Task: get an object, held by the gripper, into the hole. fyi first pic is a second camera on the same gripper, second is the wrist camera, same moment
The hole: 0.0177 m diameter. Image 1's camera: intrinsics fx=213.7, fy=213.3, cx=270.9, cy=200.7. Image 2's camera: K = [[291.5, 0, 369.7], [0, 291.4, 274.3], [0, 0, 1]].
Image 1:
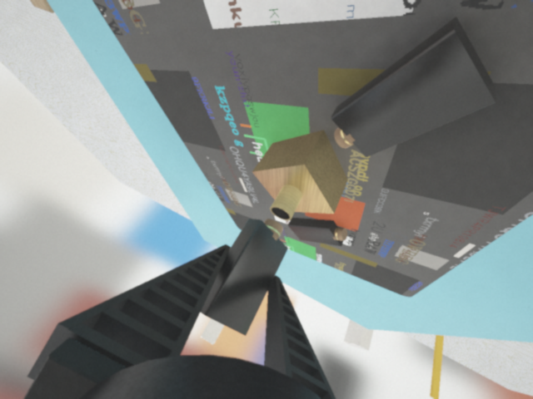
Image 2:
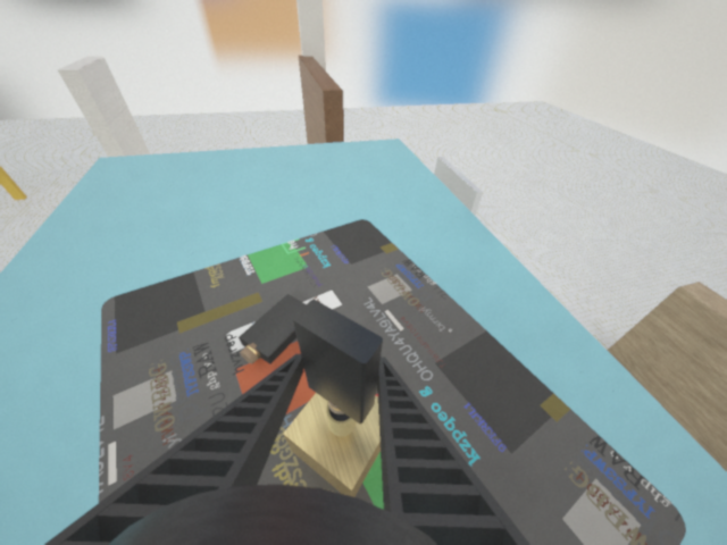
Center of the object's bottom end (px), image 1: (274, 224)
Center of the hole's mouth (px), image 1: (280, 213)
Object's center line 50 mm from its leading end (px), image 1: (244, 279)
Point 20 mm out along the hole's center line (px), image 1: (269, 232)
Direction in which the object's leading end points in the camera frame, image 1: [0.45, -0.76, 0.46]
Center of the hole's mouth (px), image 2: (341, 408)
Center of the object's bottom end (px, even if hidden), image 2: (341, 401)
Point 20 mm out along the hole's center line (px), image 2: (340, 395)
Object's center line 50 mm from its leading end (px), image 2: (338, 362)
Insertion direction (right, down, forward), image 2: [-0.04, 0.72, 0.70]
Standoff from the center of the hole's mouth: 1.17 cm
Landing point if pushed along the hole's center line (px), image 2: (341, 408)
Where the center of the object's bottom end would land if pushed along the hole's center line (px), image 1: (280, 213)
